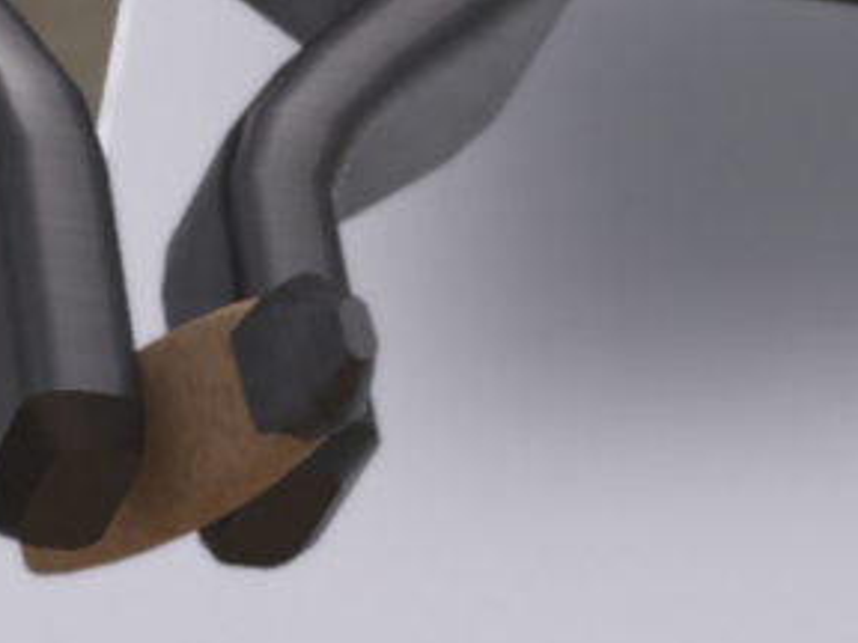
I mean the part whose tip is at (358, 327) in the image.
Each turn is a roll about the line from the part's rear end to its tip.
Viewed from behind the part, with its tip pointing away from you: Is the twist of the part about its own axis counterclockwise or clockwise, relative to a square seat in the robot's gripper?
clockwise
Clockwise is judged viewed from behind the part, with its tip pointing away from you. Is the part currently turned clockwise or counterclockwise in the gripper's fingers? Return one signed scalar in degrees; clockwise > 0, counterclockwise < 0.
18
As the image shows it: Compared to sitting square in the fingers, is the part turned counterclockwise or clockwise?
counterclockwise
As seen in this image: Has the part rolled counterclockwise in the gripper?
yes
